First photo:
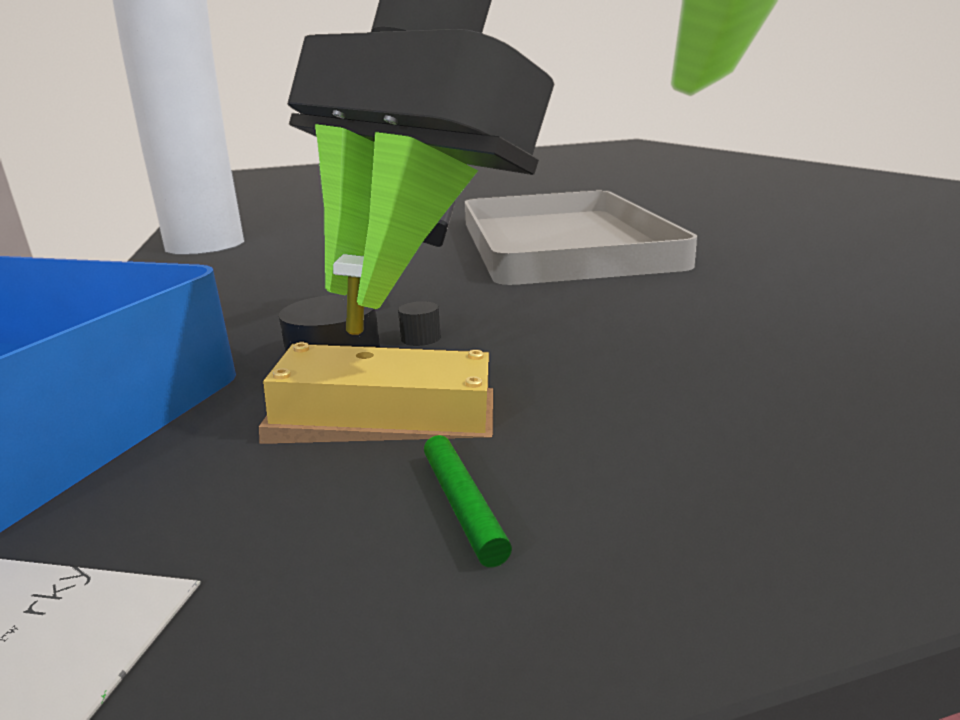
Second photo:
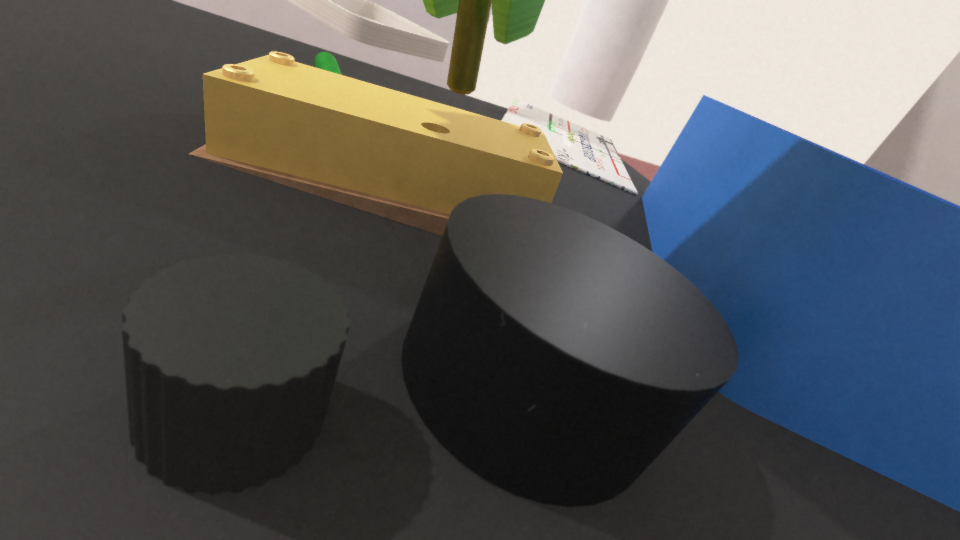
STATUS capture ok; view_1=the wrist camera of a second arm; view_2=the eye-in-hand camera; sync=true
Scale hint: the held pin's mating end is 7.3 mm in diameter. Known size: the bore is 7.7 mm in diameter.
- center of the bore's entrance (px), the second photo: [435, 127]
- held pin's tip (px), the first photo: [354, 332]
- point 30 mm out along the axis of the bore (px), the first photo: [362, 288]
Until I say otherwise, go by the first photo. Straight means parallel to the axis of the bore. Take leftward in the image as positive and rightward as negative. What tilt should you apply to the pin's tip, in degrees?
-5°
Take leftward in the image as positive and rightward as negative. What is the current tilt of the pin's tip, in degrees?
5°
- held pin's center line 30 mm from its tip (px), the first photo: [357, 263]
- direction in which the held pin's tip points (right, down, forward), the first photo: [-0.11, 0.93, 0.36]
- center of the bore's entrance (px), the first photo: [364, 355]
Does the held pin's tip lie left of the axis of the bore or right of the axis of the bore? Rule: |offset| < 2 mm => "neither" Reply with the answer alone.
left
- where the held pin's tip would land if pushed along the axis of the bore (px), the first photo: [355, 355]
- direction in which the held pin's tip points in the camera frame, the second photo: [-0.19, 0.81, 0.56]
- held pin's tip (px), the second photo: [460, 91]
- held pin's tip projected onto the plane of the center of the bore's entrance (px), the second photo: [450, 131]
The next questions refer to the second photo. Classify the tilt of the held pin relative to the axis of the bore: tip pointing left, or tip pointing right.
right
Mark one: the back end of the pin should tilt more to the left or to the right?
right
